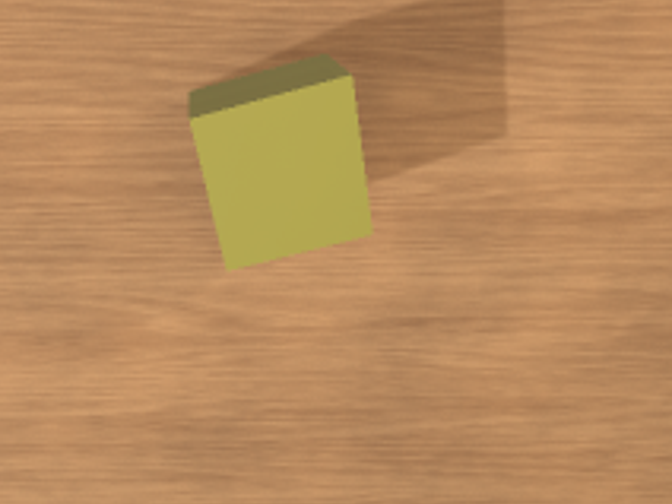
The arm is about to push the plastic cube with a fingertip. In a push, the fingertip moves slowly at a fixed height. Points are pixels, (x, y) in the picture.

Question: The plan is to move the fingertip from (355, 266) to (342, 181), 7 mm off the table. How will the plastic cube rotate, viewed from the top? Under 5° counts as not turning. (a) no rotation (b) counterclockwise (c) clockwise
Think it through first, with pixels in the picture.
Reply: In the picture, it goes mostly up.
The center of mass is at (276, 160). Projected to the push's height, it's at (272, 148).
The push's line passes right of the center of mass.
Pushing up, right of the center of mass, turns it counterclockwise.
Answer: b
